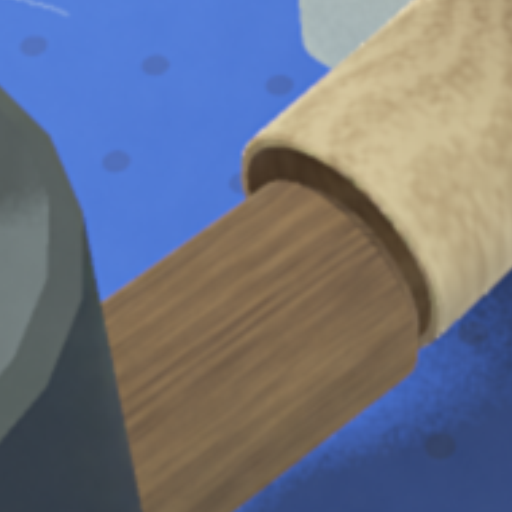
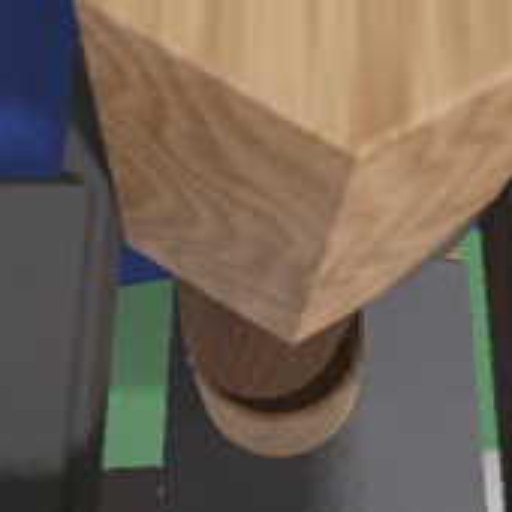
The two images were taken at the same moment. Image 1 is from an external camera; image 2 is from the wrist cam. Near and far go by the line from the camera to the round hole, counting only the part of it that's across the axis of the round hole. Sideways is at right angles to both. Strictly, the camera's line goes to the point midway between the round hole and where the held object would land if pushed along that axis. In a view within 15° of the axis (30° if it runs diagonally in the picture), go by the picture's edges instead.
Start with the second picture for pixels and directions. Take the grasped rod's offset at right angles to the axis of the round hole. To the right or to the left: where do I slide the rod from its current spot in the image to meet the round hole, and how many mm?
To the right, 2.4 mm
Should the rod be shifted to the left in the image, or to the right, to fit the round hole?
It should be shifted to the right.
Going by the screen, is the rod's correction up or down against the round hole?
The correction is down on the screen.
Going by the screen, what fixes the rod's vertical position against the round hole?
Bring it lower
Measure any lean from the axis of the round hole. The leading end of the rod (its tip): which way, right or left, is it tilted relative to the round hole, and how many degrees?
Left, 4.4°
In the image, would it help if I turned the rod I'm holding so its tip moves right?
Yes
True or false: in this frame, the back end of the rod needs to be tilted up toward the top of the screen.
True
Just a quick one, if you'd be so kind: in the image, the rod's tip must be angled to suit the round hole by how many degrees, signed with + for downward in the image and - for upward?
+2.7°
